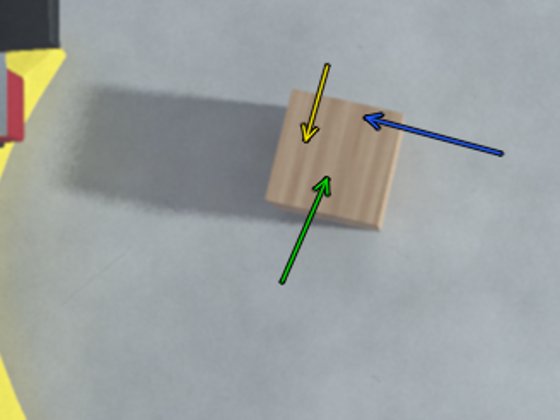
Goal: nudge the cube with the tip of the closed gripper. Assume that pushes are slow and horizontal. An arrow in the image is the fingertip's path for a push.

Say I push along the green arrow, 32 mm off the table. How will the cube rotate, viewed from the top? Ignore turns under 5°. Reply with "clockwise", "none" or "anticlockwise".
none
